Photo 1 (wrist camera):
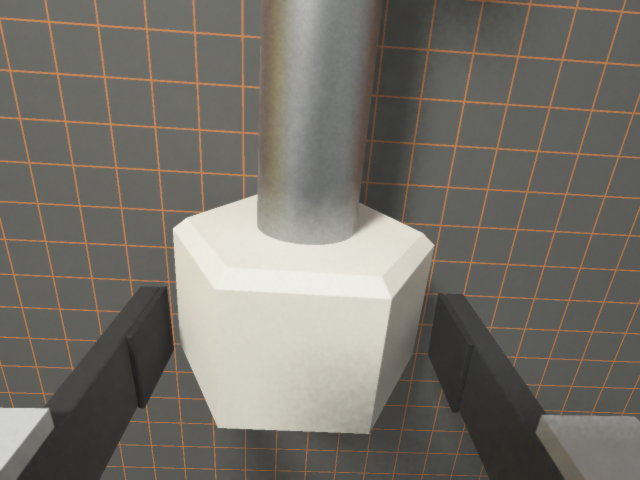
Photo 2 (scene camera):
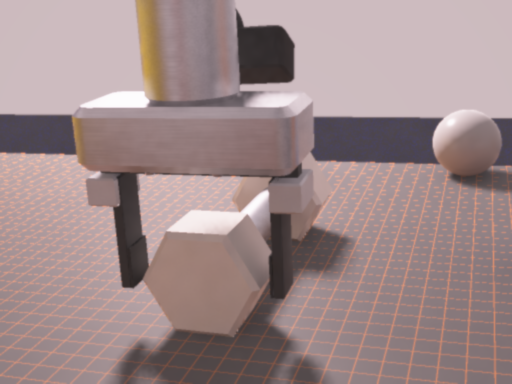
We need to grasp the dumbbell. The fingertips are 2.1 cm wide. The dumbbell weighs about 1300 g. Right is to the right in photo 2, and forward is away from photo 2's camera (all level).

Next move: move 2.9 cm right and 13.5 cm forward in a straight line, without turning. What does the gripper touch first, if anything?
The dumbbell
